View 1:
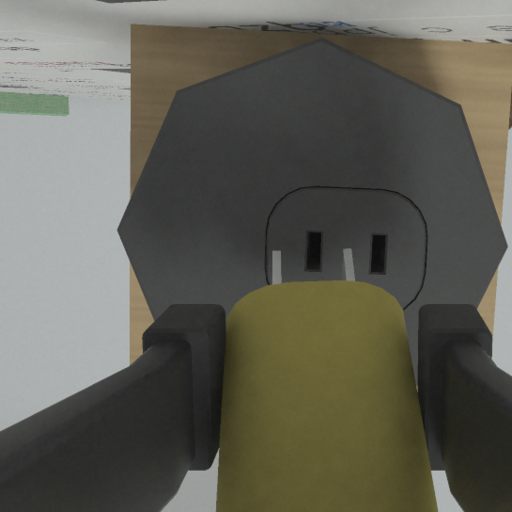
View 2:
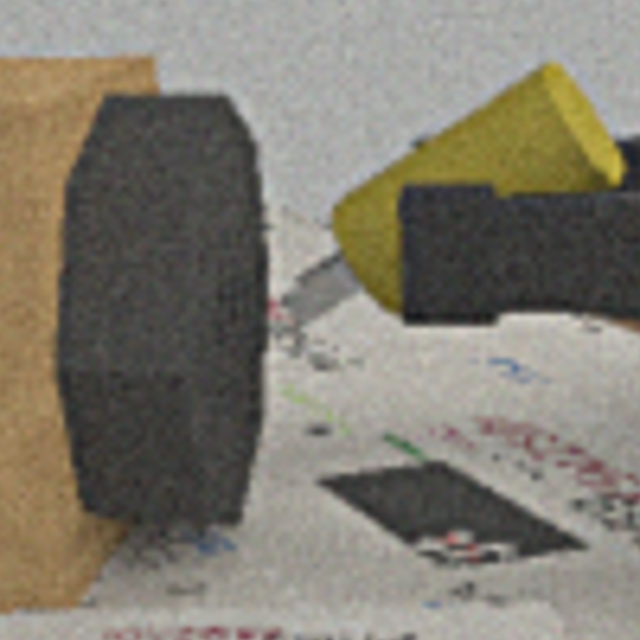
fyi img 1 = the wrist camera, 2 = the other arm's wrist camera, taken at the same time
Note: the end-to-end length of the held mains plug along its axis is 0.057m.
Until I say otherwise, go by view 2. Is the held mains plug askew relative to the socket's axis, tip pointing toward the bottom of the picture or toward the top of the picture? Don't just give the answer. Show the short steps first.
Tip at (296, 303)
50 mm back along its center line: (547, 145)
If it were straight, that would be at (596, 307)
The difference has a component of 159.1 px toward the top of the picture
At about 6.16 px/mm, that's 159.1 / 6.16 = 25.8 mm
Its tail end leans asin(25.8 / 50) = 31° that way, so its tip points toward the bottom of the picture
=> Down
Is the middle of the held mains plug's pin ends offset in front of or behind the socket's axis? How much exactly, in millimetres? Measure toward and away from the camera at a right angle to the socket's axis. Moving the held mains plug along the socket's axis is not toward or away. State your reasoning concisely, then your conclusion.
Tip at (296, 303), socket at (228, 311)
Gap along the axis ≈ 10.7 mm
Pushed straight in, it lands at (235, 302)
Its miss has a component of 6.6 px away from the viewer
Scale that way ≈ 1.06 px/mm
Offset = 6.6 / 1.06 = 6.2 mm
=> Behind, 6.2 mm
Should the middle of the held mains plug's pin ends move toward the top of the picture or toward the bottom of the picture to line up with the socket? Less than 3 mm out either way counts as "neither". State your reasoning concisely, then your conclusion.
Tip at (296, 303), socket at (228, 311)
Gap along the axis ≈ 10.7 mm
Pushed straight in, it lands at (235, 302)
Its miss has a component of 8.7 px toward the top of the picture
Scale that way ≈ 5.86 px/mm
Offset = 8.7 / 5.86 = 1.5 mm
=> neither
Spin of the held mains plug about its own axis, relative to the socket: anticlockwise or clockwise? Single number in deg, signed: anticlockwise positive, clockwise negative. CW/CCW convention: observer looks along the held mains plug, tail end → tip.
+3
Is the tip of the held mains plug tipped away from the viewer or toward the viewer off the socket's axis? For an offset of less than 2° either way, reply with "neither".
Away
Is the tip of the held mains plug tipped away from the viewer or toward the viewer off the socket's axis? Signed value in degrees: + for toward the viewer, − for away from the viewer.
-14
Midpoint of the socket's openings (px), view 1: (346, 252)
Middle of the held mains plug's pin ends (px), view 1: (311, 261)
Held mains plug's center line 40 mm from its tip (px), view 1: (323, 452)
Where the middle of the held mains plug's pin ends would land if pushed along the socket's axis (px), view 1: (313, 251)
